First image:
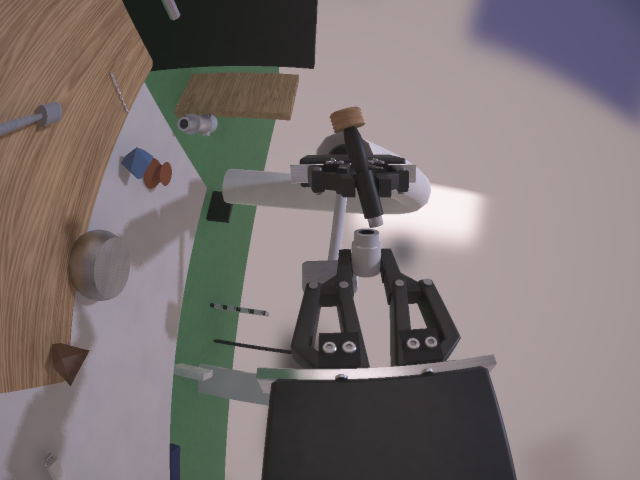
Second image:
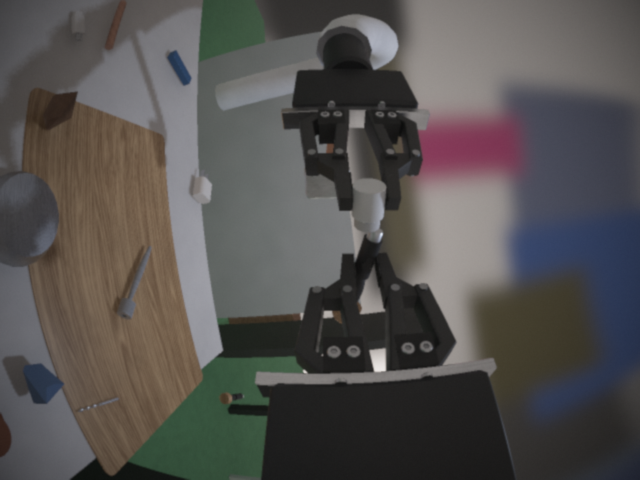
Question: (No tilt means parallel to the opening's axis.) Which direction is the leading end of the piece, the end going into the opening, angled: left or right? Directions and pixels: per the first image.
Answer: right
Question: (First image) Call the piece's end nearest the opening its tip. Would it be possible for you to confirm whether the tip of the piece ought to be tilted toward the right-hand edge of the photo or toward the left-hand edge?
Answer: It ought to be tilted toward the left-hand edge.
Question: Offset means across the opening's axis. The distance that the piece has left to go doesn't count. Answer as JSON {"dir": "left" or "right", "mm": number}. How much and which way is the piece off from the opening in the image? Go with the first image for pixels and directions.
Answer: {"dir": "right", "mm": 5.4}
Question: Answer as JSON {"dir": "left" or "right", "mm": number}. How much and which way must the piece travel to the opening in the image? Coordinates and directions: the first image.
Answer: {"dir": "left", "mm": 5.4}
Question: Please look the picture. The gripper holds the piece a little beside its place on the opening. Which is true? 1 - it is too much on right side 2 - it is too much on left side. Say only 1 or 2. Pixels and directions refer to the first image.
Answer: 1
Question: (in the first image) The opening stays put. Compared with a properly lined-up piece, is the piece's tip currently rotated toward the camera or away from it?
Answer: The tip is rotated 6.4° toward the camera.
